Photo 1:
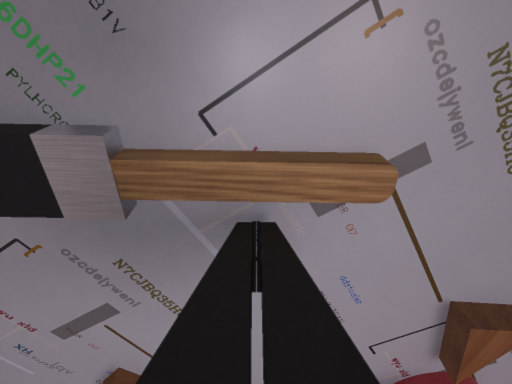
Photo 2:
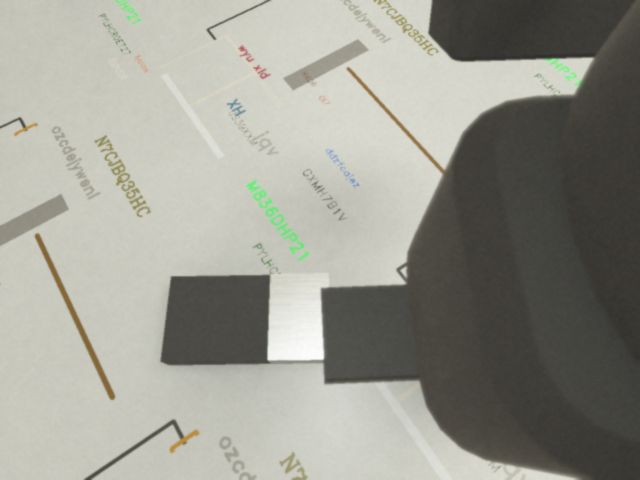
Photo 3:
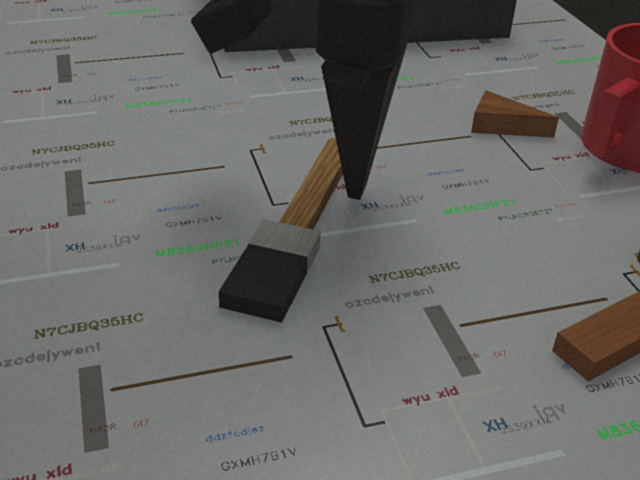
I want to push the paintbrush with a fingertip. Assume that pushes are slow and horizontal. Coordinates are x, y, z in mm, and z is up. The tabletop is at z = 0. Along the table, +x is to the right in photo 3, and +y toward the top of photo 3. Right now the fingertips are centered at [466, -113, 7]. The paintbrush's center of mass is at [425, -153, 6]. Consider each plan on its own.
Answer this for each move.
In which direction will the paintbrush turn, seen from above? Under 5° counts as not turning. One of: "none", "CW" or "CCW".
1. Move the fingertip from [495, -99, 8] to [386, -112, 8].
CCW
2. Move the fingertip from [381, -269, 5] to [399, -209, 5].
none
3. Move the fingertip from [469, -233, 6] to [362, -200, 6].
CW
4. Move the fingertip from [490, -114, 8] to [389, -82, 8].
CCW
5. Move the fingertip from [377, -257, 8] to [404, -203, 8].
none
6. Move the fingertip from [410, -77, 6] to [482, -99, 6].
CW
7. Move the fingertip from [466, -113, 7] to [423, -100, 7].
CCW
